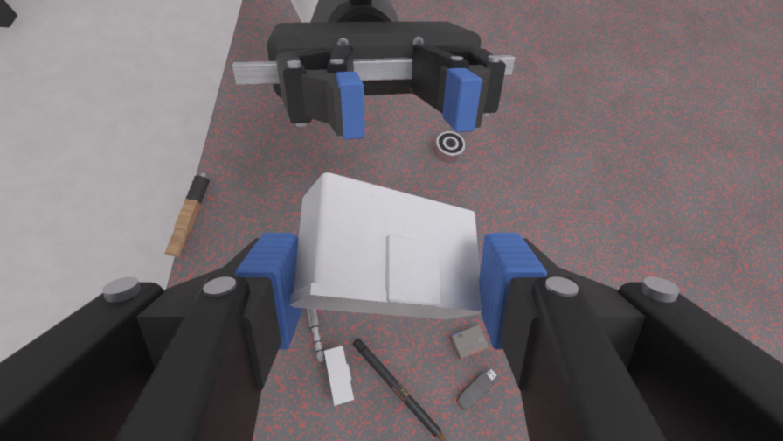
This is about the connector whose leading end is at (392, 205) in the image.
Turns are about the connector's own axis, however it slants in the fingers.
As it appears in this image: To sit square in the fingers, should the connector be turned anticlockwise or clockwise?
Anticlockwise
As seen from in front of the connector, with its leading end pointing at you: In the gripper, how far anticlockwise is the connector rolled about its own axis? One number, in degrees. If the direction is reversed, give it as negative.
30.4
